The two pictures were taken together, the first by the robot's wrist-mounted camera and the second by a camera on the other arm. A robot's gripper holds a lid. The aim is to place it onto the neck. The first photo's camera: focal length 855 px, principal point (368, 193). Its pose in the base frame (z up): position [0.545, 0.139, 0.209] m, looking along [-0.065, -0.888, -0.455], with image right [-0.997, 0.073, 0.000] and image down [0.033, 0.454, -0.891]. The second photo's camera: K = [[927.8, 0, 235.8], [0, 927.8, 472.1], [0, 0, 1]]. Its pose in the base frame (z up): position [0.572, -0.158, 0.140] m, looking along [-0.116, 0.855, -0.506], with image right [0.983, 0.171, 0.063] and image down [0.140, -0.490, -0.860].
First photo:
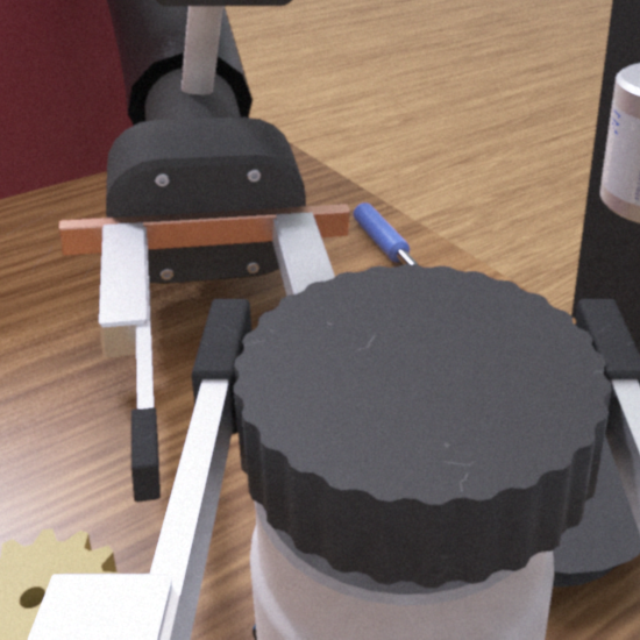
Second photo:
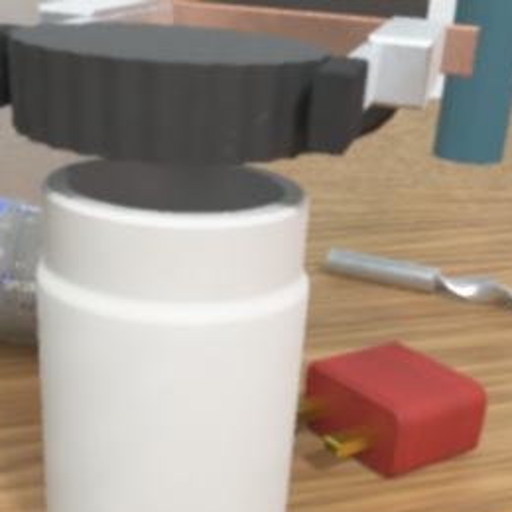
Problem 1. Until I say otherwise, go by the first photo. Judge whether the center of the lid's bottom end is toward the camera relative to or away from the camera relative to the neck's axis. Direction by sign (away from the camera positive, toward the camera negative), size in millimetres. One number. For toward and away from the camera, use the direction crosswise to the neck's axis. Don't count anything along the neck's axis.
-1.9
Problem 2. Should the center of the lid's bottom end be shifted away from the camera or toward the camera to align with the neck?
Away
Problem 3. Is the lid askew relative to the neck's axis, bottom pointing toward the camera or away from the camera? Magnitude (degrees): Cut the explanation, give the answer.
0°
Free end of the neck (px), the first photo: (403, 469)
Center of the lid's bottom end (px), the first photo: (417, 436)
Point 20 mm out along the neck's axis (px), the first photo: (405, 381)
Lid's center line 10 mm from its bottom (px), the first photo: (419, 390)
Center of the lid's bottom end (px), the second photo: (170, 129)
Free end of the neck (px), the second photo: (176, 184)
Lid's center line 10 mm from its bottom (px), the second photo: (171, 74)
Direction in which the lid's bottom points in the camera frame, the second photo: [-0.06, 0.86, 0.51]
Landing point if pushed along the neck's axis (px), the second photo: (168, 180)
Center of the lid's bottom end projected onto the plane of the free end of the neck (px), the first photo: (416, 478)
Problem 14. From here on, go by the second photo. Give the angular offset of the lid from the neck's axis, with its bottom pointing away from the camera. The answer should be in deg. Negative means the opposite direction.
0
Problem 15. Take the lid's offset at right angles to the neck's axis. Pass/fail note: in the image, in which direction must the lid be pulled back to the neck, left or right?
Right
